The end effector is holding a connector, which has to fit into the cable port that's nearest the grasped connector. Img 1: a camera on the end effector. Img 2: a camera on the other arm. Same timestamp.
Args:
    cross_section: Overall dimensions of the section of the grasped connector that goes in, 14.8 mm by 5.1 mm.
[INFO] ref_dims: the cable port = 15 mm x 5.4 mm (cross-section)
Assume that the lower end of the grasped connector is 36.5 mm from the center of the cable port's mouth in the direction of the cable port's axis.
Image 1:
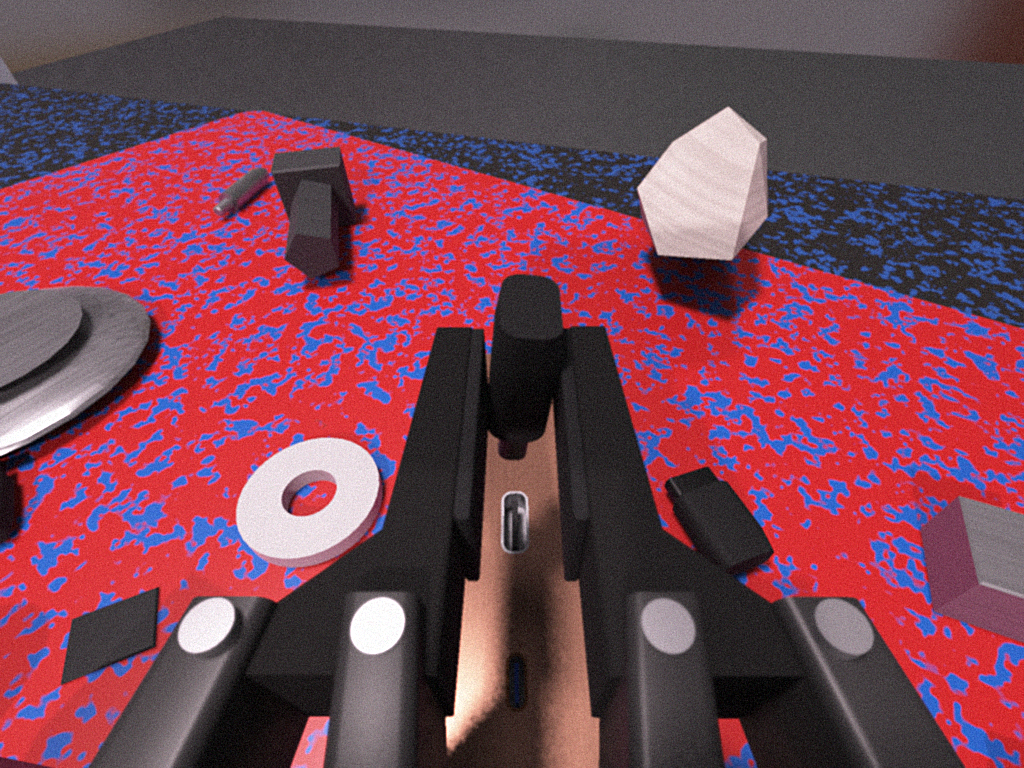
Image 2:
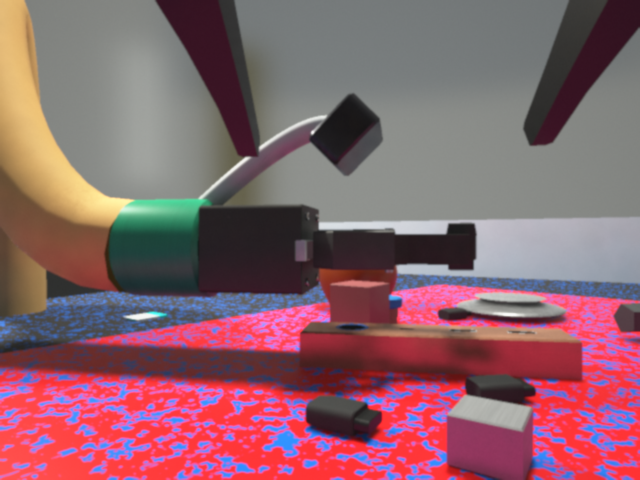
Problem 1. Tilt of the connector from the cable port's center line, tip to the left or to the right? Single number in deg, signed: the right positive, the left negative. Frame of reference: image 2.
-1

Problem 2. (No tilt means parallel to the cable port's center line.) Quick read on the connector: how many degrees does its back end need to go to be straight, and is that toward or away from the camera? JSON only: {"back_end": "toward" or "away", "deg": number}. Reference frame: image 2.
{"back_end": "away", "deg": 6}

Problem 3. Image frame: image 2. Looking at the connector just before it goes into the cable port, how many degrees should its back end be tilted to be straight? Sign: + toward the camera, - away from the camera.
-6°

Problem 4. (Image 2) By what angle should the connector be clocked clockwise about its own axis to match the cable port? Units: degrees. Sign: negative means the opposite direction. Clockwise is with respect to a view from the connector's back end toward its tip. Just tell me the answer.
-1
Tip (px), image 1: (512,427)
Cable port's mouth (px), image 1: (515,521)
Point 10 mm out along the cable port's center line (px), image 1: (514,498)
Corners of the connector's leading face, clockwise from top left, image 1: (499,396), (525,398), (526,462), (497,460)
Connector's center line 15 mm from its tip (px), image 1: (521,369)
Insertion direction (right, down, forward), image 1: [0.01, 0.70, 0.71]
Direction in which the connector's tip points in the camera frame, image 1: [-0.10, 0.69, 0.71]
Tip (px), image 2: (460,269)
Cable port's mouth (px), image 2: (462,330)
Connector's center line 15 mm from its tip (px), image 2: (461,244)
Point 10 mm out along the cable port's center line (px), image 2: (462,313)
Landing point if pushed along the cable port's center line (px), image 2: (460,330)
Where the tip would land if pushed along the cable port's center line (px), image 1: (514,525)

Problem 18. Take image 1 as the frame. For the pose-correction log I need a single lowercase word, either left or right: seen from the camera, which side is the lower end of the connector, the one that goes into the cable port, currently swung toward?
left
